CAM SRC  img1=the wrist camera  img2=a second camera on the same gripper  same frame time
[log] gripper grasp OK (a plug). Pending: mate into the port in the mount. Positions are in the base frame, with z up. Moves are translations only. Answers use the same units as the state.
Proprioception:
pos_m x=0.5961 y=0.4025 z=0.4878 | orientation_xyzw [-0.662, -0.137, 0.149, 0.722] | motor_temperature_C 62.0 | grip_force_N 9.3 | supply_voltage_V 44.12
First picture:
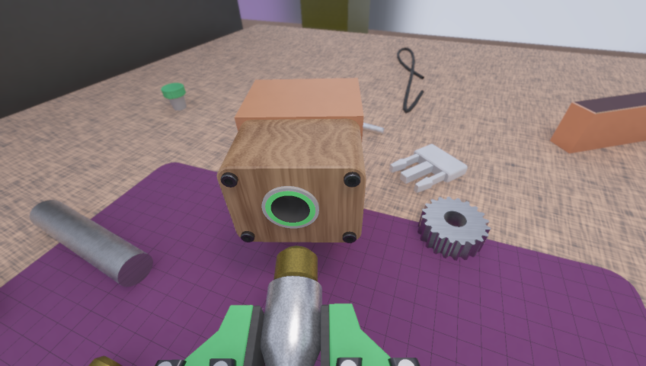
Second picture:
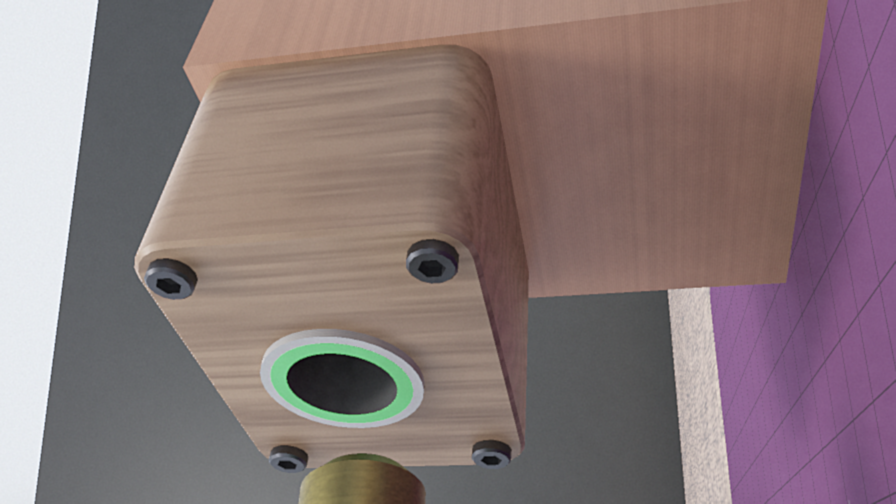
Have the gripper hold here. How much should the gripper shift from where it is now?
x=0.0000 y=0.0000 z=0.0000
